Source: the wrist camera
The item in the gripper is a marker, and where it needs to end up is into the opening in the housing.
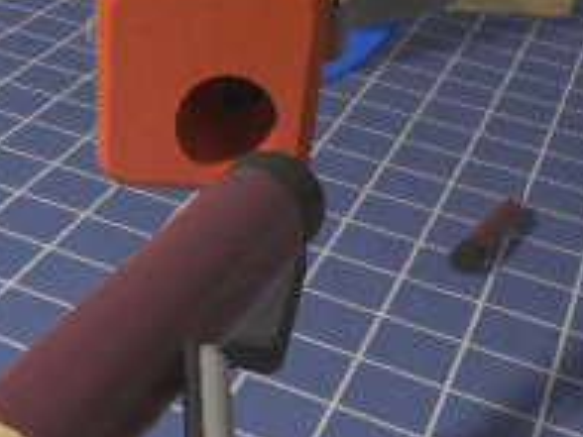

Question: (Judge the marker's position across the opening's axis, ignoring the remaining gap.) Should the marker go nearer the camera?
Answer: No

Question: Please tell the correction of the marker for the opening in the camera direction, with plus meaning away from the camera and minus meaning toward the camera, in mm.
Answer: +2 mm

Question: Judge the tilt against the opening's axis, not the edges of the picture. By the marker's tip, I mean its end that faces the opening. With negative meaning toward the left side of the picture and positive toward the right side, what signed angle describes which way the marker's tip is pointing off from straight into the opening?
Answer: +20°

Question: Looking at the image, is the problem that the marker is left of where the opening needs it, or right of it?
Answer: It's right of it.

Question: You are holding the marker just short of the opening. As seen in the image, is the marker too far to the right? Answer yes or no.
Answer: Yes
